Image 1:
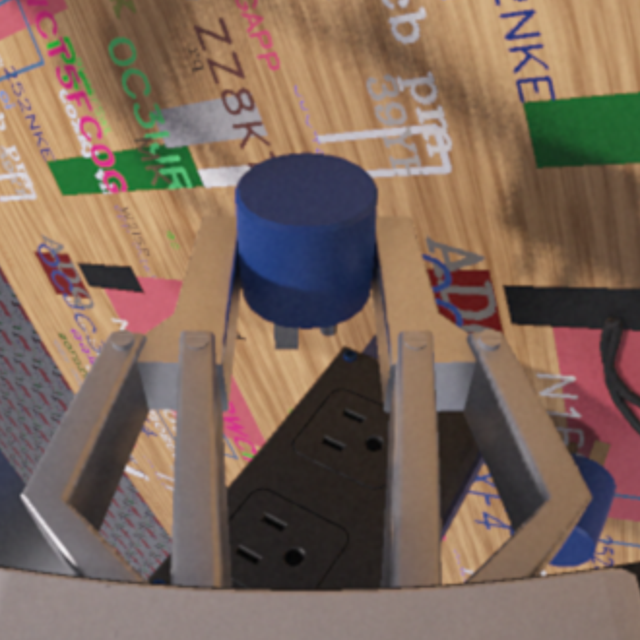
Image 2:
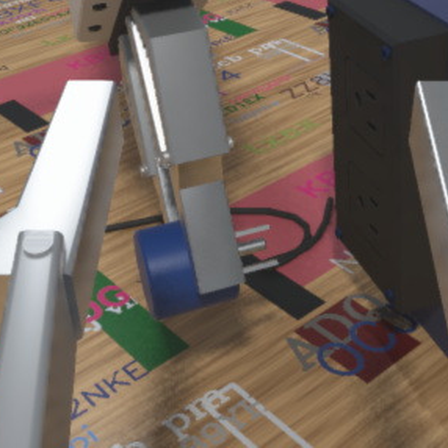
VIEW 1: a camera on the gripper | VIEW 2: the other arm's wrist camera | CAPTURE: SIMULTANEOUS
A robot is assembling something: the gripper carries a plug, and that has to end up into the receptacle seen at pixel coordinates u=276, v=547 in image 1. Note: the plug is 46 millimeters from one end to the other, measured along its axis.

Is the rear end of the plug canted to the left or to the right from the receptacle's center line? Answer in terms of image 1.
Right

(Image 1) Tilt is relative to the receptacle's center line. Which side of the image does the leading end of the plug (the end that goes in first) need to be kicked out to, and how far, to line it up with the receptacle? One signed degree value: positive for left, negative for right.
-2°

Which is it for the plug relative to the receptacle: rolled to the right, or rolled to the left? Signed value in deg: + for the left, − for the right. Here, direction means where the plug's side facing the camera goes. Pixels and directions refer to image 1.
-32

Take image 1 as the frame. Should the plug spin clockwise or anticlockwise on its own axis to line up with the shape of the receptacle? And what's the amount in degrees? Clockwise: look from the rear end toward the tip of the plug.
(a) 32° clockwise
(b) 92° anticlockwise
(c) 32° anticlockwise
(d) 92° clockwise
a

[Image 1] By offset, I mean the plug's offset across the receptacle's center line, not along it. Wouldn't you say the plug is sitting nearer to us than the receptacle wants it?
No

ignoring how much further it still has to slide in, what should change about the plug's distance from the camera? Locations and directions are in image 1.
make it closer

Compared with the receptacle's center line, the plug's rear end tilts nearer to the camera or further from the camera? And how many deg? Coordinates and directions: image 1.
1° nearer
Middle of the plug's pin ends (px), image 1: (306, 331)
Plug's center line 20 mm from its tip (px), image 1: (306, 274)
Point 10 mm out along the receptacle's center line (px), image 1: (273, 530)
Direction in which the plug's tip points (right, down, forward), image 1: [0.00, 0.81, 0.58]
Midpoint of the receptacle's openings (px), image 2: (364, 105)
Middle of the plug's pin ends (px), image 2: (268, 243)
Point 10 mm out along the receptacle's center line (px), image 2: (339, 111)
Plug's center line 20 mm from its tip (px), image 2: (215, 257)
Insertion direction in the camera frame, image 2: [0.93, -0.20, 0.29]
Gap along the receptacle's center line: 45.7 mm
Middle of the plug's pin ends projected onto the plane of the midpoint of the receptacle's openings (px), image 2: (382, 212)
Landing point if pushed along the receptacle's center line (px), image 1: (310, 433)

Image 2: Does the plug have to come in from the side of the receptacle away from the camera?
Yes

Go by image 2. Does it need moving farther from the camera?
No.

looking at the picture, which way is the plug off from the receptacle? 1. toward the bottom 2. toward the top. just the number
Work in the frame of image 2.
1

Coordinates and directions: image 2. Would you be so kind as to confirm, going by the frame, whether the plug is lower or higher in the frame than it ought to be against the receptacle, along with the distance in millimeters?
Lower, 39.9 mm
